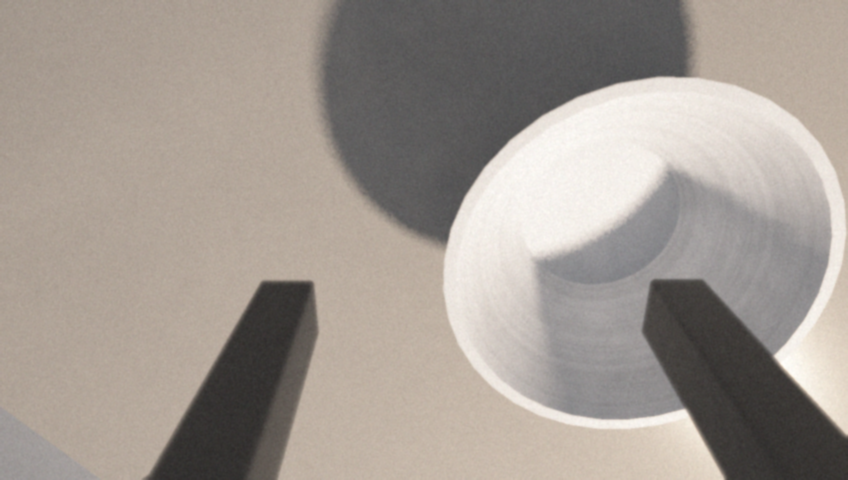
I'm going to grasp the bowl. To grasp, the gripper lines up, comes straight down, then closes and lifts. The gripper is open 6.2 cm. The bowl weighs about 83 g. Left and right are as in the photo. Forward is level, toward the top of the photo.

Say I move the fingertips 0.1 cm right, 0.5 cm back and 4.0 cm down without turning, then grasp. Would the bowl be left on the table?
Yes
